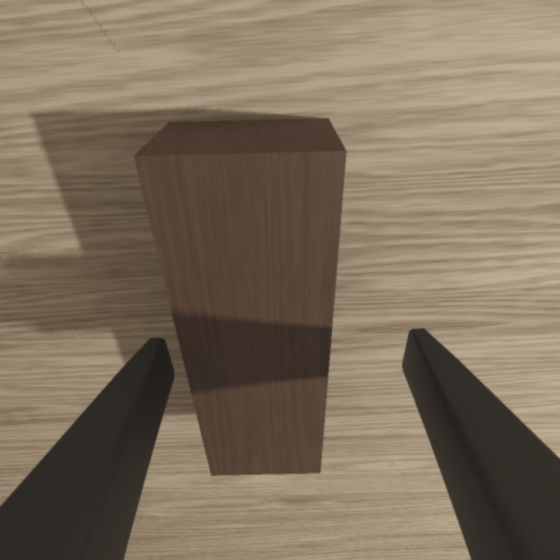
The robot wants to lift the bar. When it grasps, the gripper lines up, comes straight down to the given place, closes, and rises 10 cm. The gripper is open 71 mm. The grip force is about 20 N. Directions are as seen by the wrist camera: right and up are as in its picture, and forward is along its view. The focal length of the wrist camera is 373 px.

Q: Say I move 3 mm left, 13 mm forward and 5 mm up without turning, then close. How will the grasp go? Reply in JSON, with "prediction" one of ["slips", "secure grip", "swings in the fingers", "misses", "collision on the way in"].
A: {"prediction": "secure grip"}

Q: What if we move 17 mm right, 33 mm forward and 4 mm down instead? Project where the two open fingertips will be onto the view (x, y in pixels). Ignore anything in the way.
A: [238, 350] and [420, 343]

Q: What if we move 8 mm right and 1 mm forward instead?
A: [197, 355] and [430, 347]

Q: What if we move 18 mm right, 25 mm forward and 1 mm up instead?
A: [239, 340] and [433, 333]

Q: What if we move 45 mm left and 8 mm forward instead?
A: [38, 350] and [256, 343]
